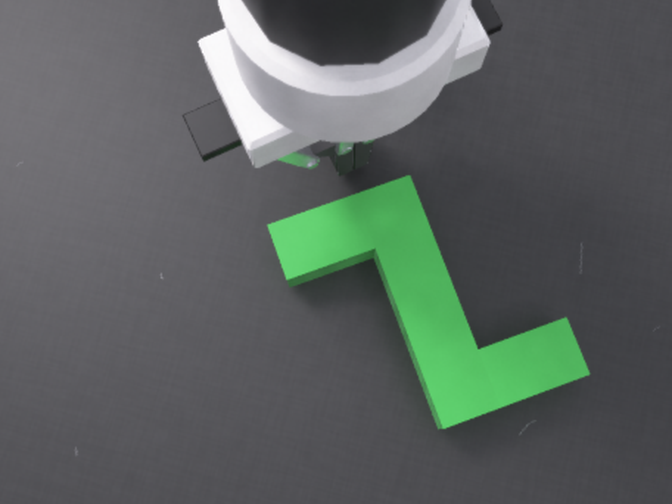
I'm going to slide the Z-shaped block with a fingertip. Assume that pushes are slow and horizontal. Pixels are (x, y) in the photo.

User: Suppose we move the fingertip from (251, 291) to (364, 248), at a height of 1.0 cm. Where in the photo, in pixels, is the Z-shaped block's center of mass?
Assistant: (424, 301)

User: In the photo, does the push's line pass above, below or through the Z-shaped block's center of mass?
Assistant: Above it

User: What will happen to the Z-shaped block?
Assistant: It slides, and turns clockwise by about 20° (seen from above).
